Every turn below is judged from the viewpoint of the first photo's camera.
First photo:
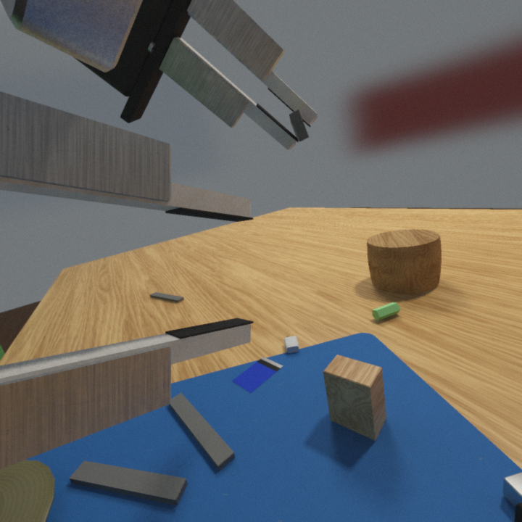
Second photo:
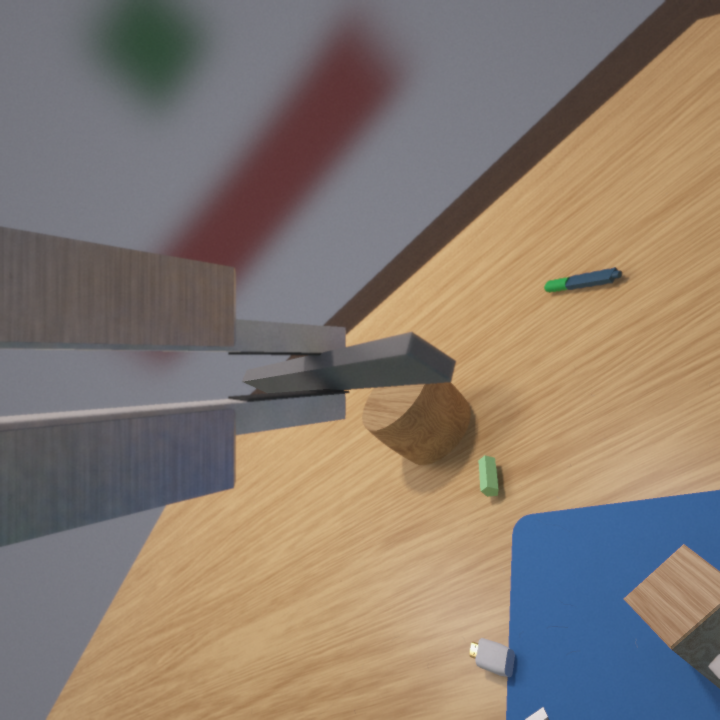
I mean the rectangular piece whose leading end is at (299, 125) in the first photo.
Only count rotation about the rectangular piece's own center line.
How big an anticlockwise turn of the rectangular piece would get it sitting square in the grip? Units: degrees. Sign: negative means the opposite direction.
26
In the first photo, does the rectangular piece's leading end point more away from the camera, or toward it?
toward
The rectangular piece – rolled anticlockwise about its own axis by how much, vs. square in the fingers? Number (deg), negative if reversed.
-26
